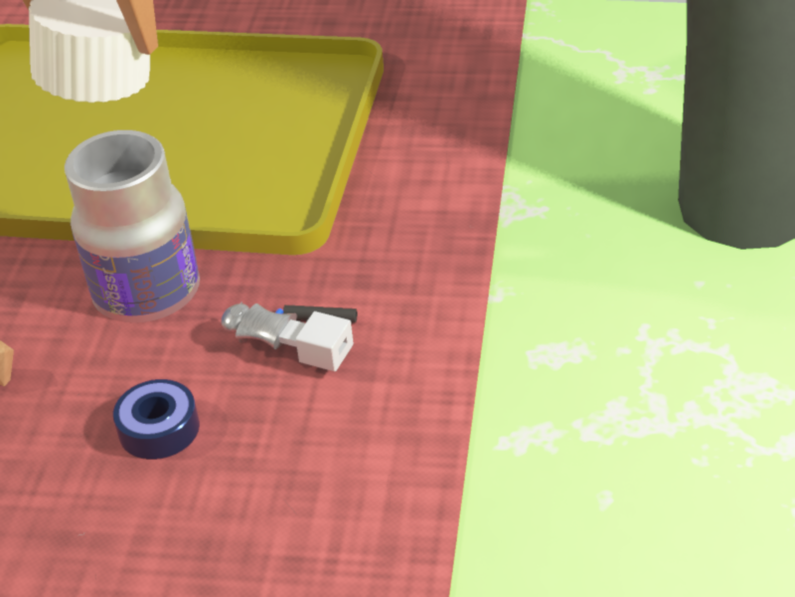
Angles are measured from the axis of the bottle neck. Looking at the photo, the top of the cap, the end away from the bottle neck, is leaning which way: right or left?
right
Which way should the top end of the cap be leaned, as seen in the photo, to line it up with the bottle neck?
Left
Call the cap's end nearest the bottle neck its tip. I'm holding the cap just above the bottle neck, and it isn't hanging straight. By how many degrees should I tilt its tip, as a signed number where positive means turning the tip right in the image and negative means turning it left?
12°
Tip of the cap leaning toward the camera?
Yes
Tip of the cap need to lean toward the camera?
No
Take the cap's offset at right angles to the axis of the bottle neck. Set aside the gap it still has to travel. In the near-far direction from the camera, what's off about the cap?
It's too far from the camera.
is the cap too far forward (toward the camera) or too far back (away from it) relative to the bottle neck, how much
too far back, 12.1 mm
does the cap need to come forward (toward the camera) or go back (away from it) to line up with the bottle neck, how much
forward, 12.1 mm
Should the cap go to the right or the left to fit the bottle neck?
It should go to the right.
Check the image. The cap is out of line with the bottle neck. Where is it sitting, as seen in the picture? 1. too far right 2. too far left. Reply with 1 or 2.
2
